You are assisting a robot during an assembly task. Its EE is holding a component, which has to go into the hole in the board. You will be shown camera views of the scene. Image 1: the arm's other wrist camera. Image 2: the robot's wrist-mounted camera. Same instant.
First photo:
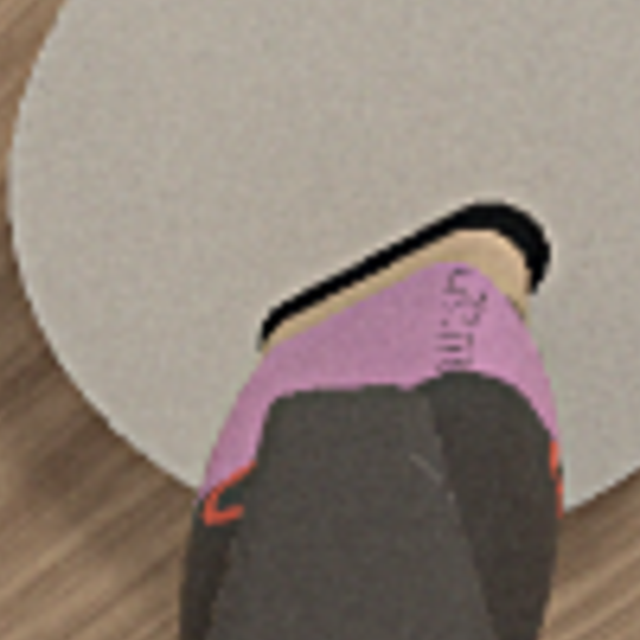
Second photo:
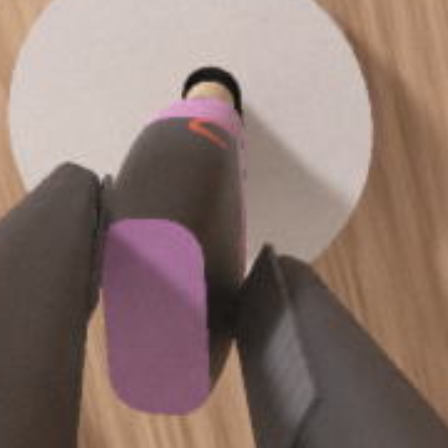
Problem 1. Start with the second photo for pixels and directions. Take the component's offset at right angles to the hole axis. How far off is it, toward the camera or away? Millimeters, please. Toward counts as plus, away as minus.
-0.9 mm

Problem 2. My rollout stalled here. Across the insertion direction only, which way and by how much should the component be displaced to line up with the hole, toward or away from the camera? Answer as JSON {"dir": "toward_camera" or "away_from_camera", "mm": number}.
{"dir": "toward_camera", "mm": 0.9}

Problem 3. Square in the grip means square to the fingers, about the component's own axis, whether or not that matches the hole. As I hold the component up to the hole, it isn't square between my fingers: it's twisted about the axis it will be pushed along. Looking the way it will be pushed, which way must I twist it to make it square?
Clockwise

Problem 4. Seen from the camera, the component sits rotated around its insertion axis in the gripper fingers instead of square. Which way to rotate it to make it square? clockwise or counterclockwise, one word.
clockwise
